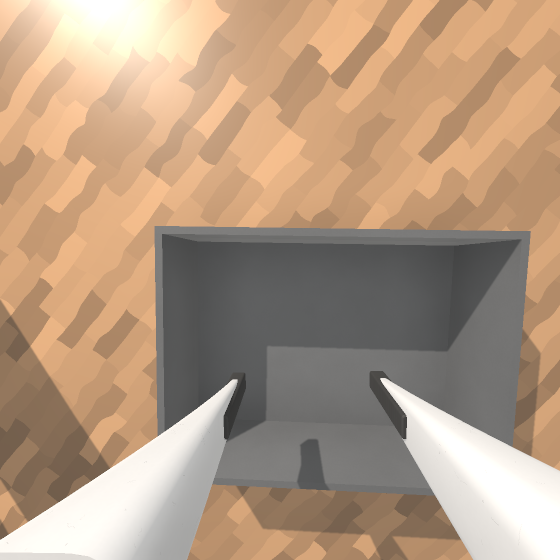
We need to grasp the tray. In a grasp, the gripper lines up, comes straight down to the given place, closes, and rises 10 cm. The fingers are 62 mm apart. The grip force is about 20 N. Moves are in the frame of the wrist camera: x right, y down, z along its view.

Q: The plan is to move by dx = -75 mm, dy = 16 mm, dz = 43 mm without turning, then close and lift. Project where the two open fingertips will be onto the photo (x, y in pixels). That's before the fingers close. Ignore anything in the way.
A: (142, 379) and (234, 378)

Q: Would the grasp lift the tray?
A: Yes.

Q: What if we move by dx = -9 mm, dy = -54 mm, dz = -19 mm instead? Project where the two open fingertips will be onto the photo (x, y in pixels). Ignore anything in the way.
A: (219, 273) and (362, 269)

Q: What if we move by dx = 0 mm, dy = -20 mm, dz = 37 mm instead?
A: (253, 327) and (350, 326)

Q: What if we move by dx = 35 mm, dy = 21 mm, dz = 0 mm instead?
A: (315, 422) and (440, 421)

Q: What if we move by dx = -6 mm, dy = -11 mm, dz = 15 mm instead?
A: (239, 350) and (349, 349)
